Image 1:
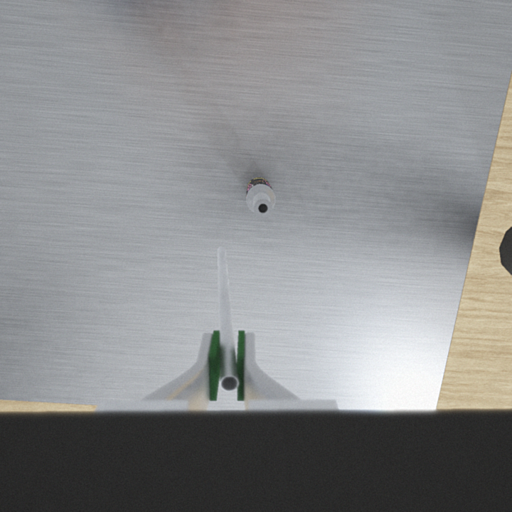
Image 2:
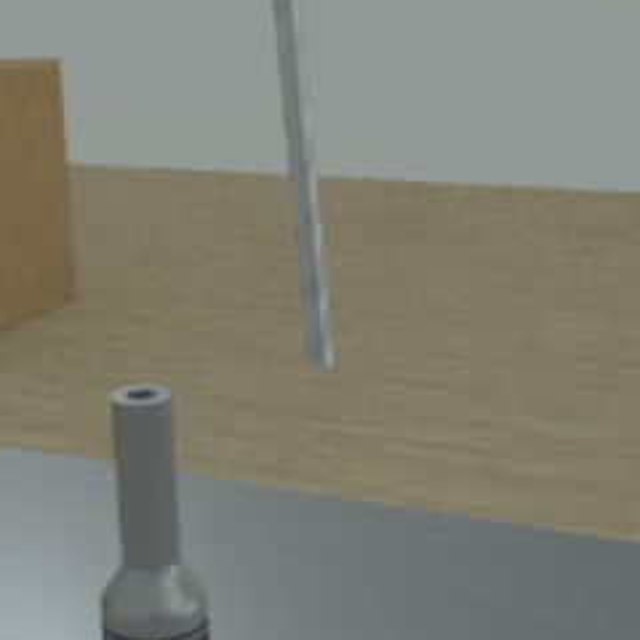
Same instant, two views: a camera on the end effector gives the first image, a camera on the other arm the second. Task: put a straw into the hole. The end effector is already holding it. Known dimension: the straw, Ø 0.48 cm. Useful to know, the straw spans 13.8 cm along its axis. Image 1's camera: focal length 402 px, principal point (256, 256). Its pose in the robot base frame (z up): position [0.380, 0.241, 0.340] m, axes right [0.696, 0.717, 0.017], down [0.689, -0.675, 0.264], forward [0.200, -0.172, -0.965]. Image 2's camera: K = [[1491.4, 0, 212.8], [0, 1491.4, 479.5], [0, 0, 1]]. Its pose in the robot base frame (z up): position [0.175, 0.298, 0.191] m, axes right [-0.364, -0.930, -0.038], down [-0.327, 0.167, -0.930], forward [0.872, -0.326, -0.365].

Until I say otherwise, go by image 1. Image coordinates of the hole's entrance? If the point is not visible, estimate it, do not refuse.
(263, 208)
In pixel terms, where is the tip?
(221, 250)
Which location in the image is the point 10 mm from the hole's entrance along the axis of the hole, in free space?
(263, 211)
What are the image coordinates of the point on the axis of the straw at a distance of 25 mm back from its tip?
(222, 262)
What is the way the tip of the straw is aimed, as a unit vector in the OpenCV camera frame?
[-0.10, -0.26, 0.96]
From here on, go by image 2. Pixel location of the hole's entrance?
(141, 394)
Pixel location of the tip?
(320, 363)
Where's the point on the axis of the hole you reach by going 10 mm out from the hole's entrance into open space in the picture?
(138, 339)
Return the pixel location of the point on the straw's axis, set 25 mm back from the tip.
(307, 226)
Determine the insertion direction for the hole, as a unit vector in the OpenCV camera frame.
[0.04, 0.93, 0.37]
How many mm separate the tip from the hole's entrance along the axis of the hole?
0.3 mm
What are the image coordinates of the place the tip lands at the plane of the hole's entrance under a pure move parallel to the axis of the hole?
(320, 365)
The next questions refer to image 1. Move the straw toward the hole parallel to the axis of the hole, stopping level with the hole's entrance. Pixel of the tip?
(221, 250)
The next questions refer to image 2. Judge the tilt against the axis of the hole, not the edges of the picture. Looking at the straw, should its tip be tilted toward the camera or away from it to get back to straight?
away
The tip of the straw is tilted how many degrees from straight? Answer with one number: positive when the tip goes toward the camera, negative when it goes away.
+2°
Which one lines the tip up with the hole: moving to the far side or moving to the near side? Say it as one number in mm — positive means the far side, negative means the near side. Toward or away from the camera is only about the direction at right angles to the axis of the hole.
-13.3
